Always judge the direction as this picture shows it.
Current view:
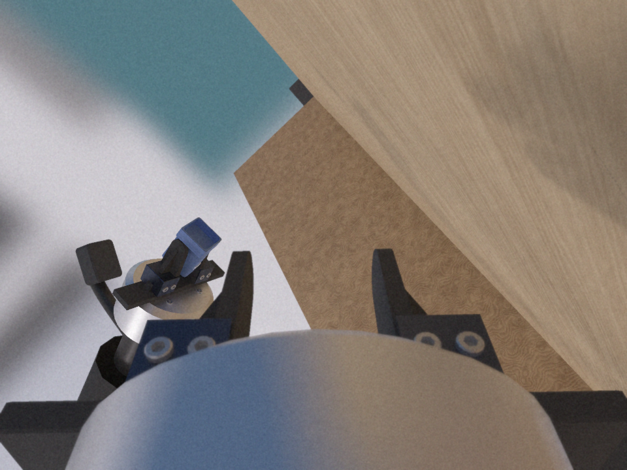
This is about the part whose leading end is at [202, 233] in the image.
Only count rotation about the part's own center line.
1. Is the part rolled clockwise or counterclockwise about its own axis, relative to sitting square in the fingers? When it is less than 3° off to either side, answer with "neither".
Counterclockwise

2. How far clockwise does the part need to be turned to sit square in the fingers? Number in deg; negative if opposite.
17
